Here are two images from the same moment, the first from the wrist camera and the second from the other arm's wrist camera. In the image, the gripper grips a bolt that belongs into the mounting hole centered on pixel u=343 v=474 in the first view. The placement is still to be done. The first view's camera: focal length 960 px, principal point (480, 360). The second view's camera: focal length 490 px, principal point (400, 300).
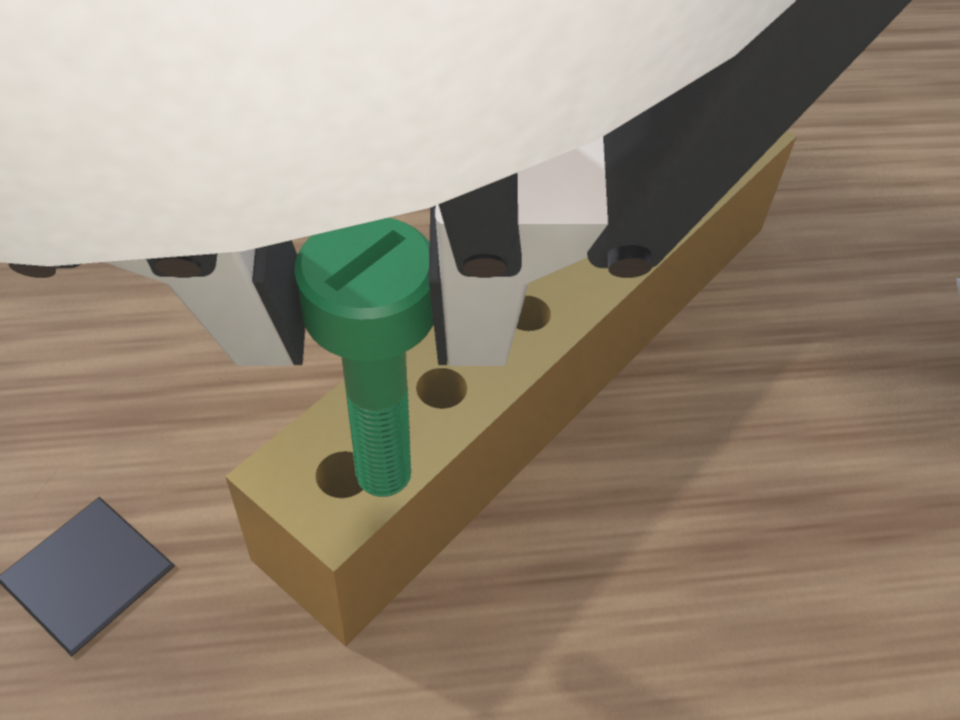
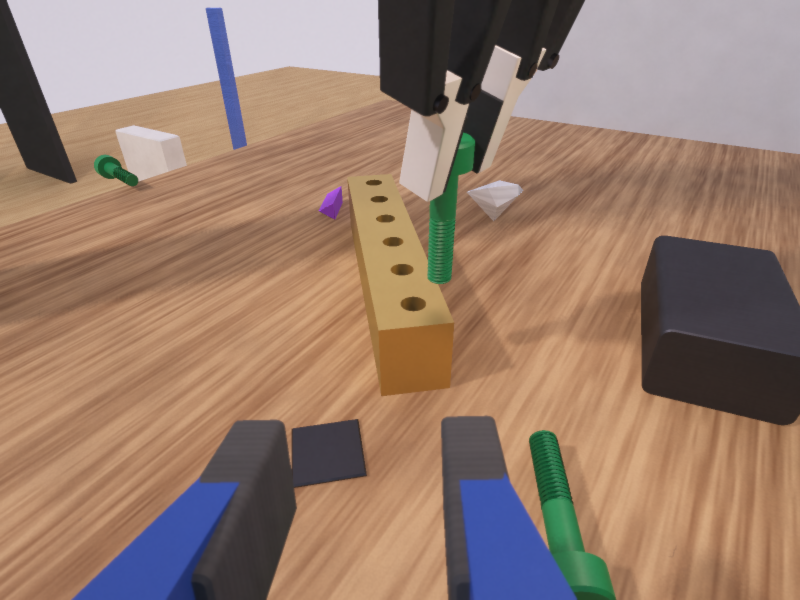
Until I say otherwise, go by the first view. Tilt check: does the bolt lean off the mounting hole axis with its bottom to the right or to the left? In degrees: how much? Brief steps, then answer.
Bottom at (383, 474)
50 mm back along its center line: (368, 287)
If it were straight, that would be at (372, 282)
The difference has a component of 4.5 px to the left
At about 7.3 px/mm, that's 4.5 / 7.3 = 0.6 mm
Its tail end leans asin(0.6 / 50) = 1° that way, so its bottom points to the right
=> right, 1°
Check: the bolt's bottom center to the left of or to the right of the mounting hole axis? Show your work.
Bottom at (383, 474), mounting hole at (343, 474)
Gap along the axis ≈ 10.8 mm
Pushed straight in, it lands at (385, 504)
Its miss has a component of 39.4 px to the right
Scale that way ≈ 5.33 px/mm
Offset = 39.4 / 5.33 = 7.4 mm
=> right
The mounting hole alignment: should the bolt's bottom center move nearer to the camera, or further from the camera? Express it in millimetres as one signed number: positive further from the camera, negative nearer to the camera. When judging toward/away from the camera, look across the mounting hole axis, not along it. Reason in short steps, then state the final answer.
The first view: bottom at (383, 474), mounting hole at (343, 474)
The second view: bottom at (439, 278), mounting hole at (413, 303)
Let g be the gap along the axis, d the offset away from the first view's camera, and s the offset to the right in the first view
s ≈ 7.4 mm
In the first view it looks -1.0 mm out along the axis: 0.53 g + 0.85 d - 0.03 s = -1.0
In the second view it looks 10.4 mm out along the axis: 0.83 g + 0.28 d + 0.49 s = 10.4
Solving: g = 10.7 mm, d = -7.6 mm
=> 7.6
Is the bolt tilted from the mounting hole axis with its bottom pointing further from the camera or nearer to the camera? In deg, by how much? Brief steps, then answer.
If it were straight, the bolt would be seen about 32° from end-on
It's seen about 31° from end-on
Its tail end leans 32 - 31 = 1° nearer to the camera, so its bottom points further from the camera
=> further, 1°
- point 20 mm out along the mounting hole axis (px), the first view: (335, 413)
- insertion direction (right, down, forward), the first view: [-0.05, 0.62, 0.78]
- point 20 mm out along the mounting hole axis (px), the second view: (413, 260)
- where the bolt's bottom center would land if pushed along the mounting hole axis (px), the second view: (438, 300)
